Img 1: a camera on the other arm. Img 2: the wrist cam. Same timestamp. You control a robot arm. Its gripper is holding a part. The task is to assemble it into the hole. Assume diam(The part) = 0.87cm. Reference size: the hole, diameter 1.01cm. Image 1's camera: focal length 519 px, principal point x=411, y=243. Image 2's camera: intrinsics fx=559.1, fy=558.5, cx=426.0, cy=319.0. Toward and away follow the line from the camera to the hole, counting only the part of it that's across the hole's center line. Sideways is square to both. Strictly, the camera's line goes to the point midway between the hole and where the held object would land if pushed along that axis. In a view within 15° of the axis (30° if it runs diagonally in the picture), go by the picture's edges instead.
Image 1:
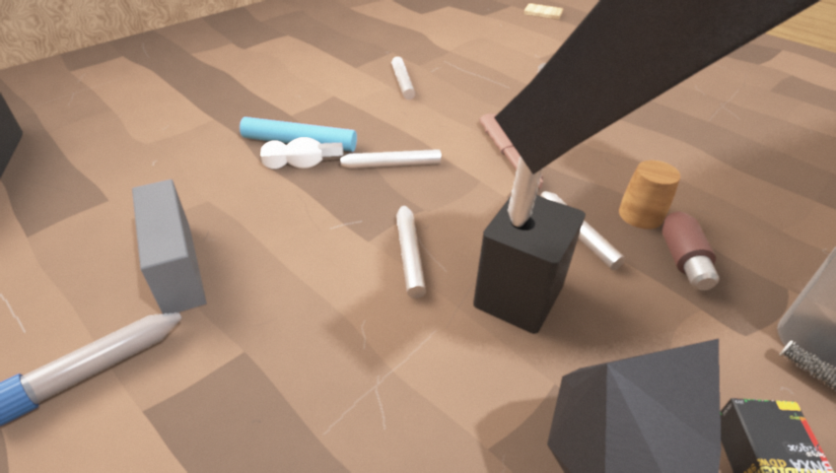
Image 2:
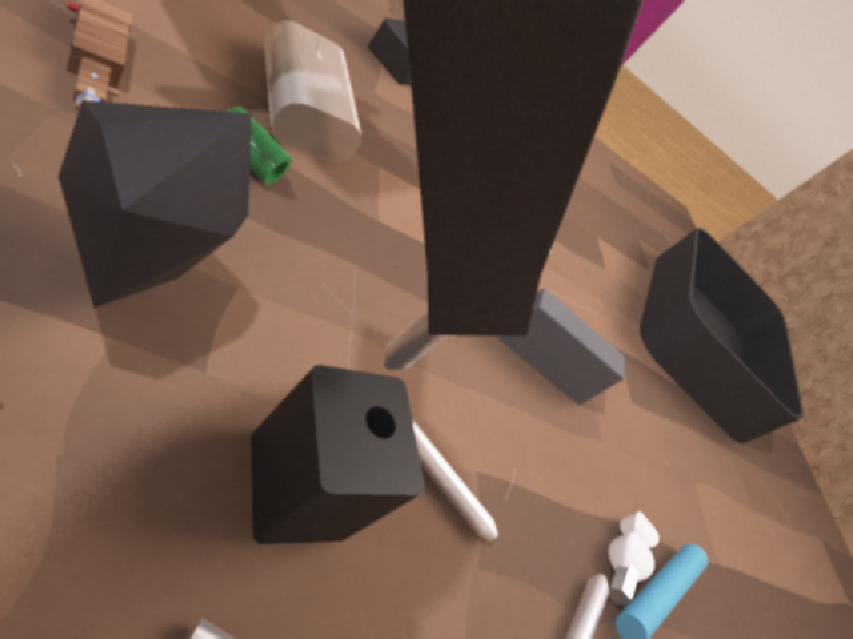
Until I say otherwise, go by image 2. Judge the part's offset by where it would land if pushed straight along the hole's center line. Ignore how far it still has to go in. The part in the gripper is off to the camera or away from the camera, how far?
Away from the camera, 7 mm.

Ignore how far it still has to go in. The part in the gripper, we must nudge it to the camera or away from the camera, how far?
To the camera, 7 mm.

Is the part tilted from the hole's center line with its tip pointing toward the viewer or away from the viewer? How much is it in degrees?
Away, 2°

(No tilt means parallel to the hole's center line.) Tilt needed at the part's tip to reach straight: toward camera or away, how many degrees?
Toward, 2°

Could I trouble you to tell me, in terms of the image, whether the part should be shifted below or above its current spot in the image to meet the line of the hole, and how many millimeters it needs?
Below, 11 mm

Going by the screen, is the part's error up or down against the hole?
The error is up on the screen.
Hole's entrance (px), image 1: x=523, y=222
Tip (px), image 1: x=517, y=222
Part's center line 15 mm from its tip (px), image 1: x=524, y=189
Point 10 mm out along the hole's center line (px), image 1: x=527, y=203
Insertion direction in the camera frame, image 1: [-0.01, 0.73, 0.68]
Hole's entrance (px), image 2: x=380, y=422
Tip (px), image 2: x=388, y=363
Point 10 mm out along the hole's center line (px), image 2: x=399, y=406
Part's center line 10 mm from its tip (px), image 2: x=408, y=346
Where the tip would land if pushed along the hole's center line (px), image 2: x=370, y=380
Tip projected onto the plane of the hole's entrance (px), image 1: x=513, y=242
